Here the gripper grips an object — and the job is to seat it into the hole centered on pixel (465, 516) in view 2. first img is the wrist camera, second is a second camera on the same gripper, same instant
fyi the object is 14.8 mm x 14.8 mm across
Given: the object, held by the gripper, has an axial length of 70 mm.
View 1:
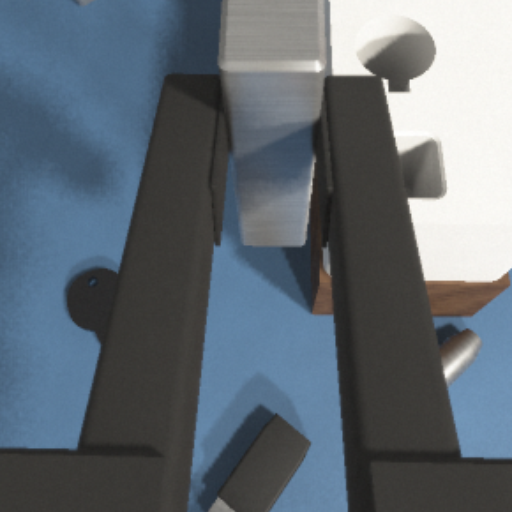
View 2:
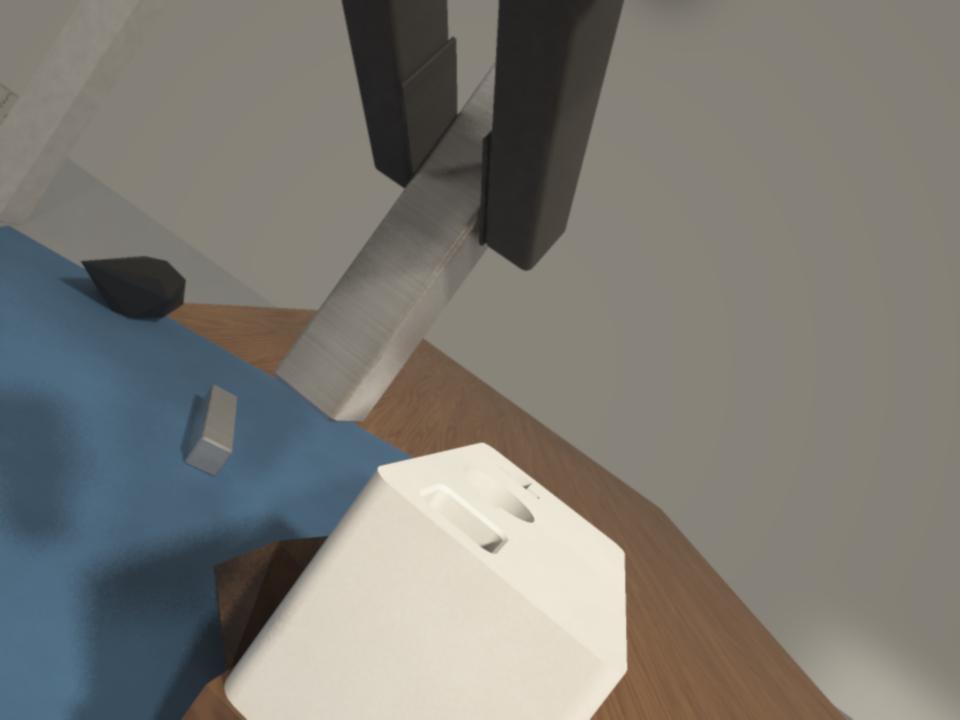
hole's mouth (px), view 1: (406, 164)
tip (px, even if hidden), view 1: (273, 217)
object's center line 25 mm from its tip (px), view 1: (273, 169)
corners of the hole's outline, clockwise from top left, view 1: (370, 134), (437, 134), (444, 196), (374, 195)
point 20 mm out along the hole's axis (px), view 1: (423, 126)
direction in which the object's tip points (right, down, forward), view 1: [0.02, 0.51, 0.86]
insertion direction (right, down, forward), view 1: [0.01, 0.48, 0.88]
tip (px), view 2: (317, 401)
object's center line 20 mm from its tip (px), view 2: (380, 313)
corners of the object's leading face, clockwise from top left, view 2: (275, 378), (308, 383), (356, 422), (328, 421)
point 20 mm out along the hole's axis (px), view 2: (525, 435)
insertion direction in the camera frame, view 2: [-0.58, 0.81, 0.06]
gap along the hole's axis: 3.6 mm
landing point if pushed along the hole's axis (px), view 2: (306, 416)
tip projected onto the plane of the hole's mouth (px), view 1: (273, 222)
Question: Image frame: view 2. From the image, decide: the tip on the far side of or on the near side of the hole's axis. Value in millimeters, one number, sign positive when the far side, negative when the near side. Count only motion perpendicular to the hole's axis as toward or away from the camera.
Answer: -7.3
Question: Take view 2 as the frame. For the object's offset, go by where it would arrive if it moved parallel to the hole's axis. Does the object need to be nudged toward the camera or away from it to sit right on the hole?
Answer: Away from it
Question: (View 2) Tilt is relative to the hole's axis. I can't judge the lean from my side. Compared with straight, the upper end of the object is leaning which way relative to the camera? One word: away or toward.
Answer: away
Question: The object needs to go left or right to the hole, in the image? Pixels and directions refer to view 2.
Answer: Right
